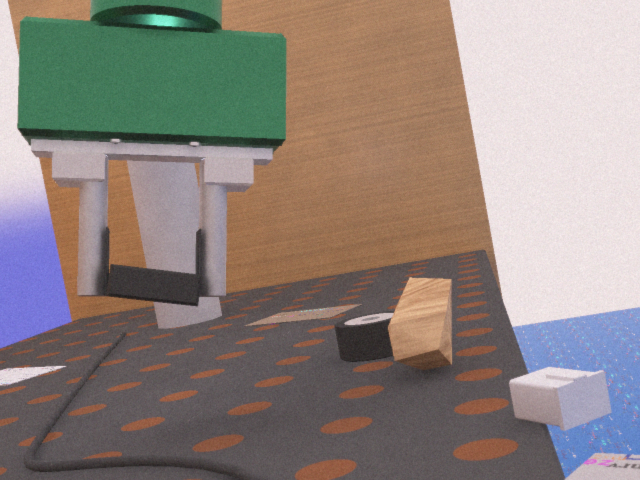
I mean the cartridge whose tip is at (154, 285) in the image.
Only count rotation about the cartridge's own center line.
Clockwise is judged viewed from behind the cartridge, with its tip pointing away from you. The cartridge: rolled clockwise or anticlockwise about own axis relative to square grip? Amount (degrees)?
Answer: Anticlockwise, 6°
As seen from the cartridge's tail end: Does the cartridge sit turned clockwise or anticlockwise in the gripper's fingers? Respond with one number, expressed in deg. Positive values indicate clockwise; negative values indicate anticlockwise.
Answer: -6
